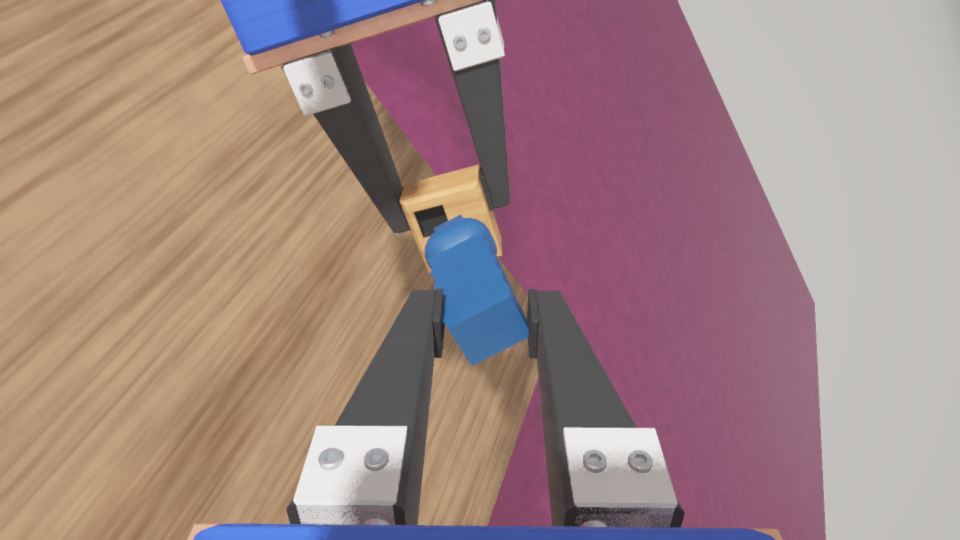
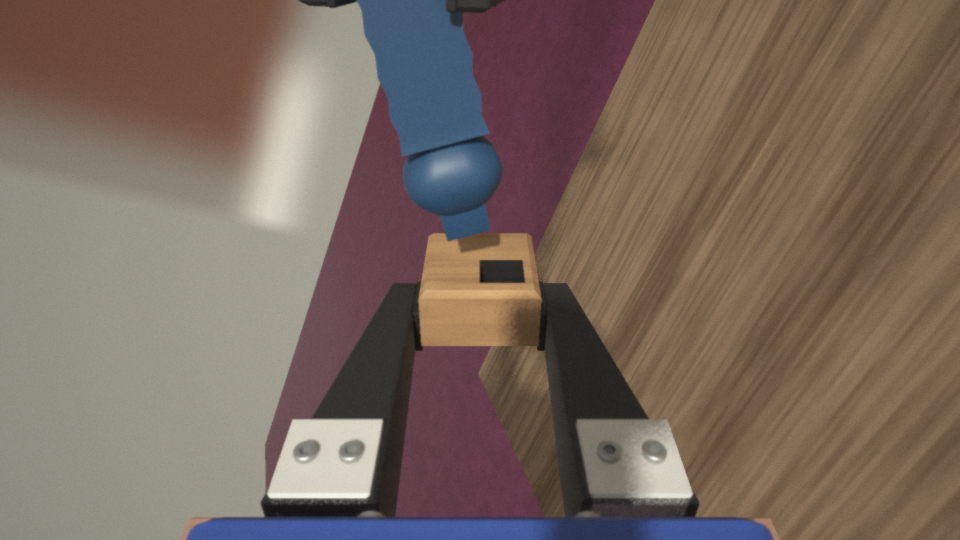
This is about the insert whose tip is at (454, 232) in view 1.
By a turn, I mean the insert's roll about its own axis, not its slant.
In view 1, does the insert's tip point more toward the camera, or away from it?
Away
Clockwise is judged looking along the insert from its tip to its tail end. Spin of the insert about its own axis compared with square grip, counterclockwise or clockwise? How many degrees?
Clockwise, 25°
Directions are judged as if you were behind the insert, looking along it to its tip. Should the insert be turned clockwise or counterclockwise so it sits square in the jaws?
Clockwise
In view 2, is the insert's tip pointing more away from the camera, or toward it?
Away
